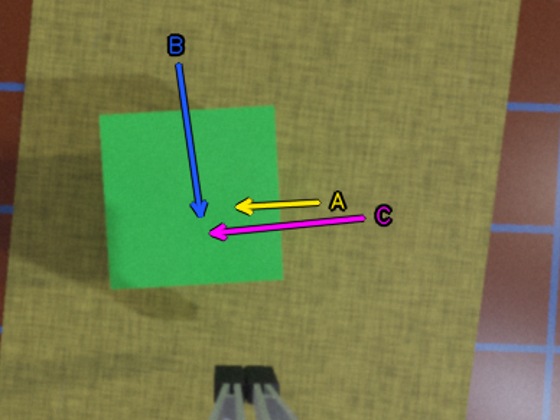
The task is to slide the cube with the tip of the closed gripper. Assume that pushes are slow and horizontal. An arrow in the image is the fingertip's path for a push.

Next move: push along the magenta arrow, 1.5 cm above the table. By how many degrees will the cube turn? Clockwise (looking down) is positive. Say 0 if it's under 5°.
23
